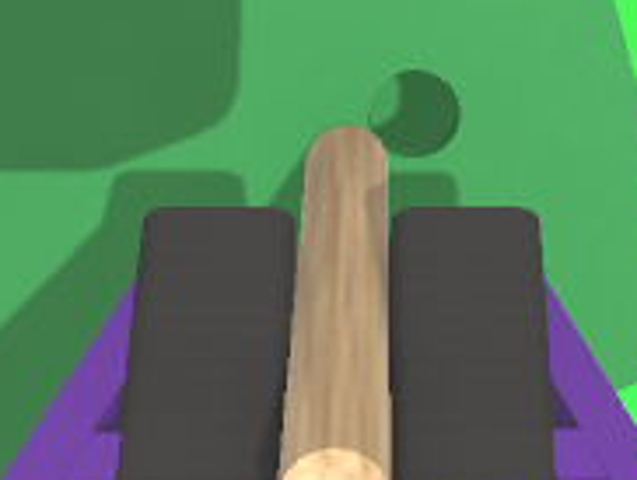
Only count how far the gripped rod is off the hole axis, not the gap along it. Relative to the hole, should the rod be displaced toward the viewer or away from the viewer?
Toward the viewer
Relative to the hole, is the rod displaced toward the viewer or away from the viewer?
Away from the viewer
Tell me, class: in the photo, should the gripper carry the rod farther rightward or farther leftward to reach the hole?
It should carry it farther rightward.
